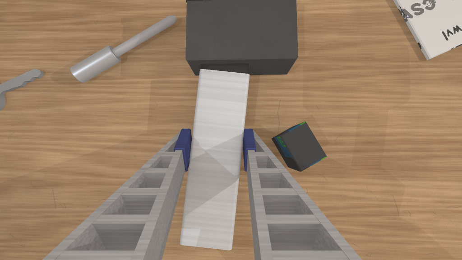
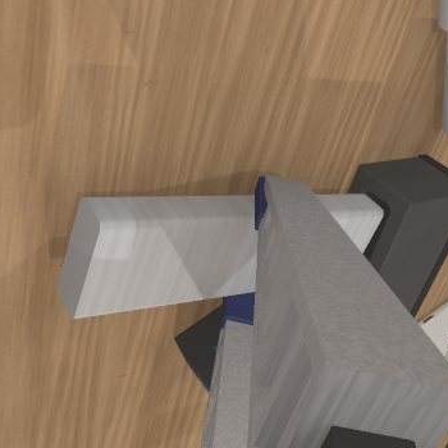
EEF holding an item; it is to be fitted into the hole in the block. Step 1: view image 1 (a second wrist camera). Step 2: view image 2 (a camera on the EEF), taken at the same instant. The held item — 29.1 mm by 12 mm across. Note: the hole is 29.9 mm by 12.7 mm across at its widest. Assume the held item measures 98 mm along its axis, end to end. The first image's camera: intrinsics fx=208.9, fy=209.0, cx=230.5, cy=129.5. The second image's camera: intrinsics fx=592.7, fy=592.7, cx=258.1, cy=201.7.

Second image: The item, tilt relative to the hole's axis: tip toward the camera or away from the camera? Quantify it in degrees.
away, 3°
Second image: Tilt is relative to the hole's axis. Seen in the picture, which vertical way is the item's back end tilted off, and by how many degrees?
Up, 6°
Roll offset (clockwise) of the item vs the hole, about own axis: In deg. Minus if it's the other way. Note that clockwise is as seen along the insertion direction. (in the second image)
2
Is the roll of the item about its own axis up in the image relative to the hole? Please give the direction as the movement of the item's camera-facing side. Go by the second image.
no
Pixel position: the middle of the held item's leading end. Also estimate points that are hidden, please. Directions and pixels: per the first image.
(224, 74)
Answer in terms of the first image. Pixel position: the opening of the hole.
(224, 68)
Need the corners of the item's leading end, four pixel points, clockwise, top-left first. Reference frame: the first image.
(199, 68), (250, 73), (248, 80), (202, 75)
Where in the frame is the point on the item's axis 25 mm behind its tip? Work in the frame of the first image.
(220, 116)
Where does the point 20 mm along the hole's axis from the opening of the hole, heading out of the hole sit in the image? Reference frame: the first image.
(224, 101)
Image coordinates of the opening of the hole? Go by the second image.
(362, 234)
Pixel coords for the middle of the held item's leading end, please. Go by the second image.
(354, 236)
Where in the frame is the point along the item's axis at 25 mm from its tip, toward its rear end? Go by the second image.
(302, 241)
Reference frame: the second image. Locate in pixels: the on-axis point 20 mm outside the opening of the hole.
(321, 243)
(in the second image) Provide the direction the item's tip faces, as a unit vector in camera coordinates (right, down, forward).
[0.76, -0.02, 0.65]
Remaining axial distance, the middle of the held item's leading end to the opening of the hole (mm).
4 mm
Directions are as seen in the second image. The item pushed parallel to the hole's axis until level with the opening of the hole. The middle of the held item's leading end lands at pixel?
(362, 234)
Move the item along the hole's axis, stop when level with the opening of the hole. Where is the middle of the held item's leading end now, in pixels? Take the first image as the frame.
(225, 68)
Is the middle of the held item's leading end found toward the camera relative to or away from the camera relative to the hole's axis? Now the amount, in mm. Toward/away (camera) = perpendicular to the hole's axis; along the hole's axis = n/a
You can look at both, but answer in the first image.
0 mm
